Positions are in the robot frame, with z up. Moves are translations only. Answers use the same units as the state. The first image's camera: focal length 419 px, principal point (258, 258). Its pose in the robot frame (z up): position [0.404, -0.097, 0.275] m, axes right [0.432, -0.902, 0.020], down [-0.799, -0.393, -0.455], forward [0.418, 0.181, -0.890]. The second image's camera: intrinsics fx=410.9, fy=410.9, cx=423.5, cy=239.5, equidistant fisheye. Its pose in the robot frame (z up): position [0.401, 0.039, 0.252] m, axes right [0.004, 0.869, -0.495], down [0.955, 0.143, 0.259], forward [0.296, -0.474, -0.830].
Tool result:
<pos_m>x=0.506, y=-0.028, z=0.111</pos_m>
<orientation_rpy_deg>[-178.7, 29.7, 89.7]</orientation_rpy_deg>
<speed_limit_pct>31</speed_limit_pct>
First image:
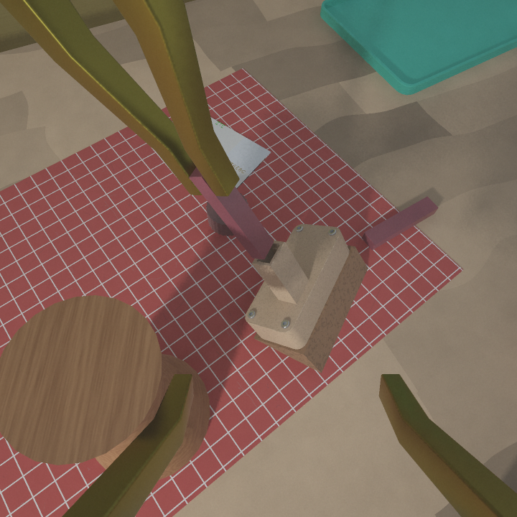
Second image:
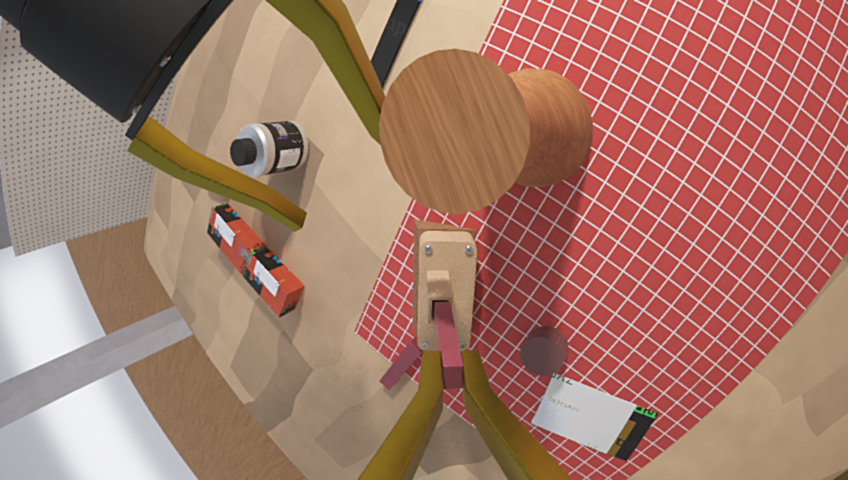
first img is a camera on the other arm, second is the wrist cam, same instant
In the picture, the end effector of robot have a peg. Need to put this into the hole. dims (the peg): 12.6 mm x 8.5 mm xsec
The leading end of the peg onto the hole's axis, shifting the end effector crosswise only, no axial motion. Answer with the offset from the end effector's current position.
x=0.001, y=-0.001, z=0.001
